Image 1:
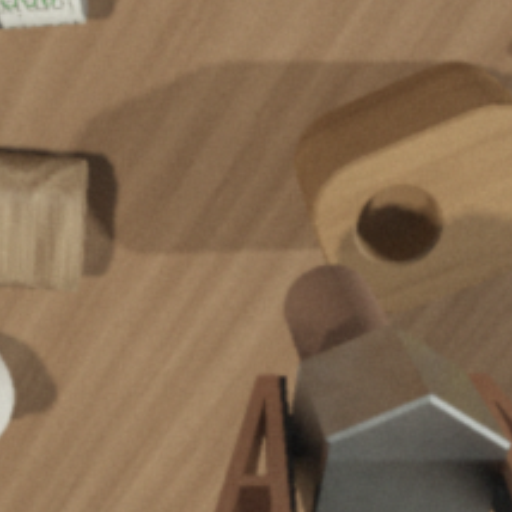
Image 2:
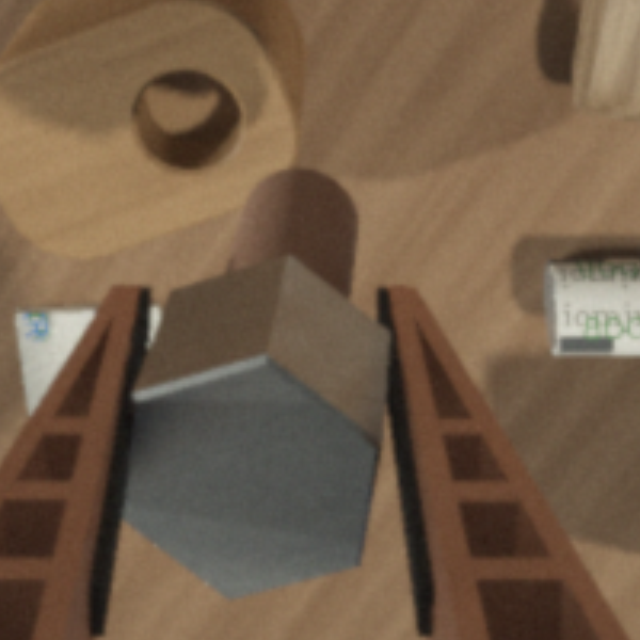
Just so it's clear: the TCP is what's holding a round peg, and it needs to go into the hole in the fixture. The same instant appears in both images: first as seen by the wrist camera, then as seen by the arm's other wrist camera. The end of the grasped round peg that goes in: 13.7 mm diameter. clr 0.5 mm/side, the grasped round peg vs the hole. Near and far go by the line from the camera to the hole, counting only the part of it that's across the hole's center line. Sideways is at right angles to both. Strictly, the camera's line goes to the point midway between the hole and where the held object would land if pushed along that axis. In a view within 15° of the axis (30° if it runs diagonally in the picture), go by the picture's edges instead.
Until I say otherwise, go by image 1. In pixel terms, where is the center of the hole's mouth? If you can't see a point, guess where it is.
[398, 226]

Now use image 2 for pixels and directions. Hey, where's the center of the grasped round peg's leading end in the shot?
[302, 213]

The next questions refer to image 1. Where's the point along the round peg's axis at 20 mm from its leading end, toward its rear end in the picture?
[355, 366]

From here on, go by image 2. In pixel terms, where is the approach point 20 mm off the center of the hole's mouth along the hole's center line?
[168, 192]

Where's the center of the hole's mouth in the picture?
[188, 122]

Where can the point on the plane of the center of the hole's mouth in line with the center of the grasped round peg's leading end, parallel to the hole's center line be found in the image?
[308, 123]

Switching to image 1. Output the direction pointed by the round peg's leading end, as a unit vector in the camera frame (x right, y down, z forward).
[-0.10, -0.44, 0.89]

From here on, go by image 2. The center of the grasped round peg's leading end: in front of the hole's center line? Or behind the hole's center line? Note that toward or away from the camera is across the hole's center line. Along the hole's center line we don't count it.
in front

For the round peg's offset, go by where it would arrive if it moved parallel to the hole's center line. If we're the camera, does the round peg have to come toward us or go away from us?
away from us

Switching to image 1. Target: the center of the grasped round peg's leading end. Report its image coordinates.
[325, 298]

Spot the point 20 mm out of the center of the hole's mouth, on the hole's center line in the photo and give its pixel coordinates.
[424, 277]

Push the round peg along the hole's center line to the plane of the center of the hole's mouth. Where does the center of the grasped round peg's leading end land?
[305, 232]

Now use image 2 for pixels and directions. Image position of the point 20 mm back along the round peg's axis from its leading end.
[282, 309]

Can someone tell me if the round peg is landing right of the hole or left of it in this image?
It's landing right of it.
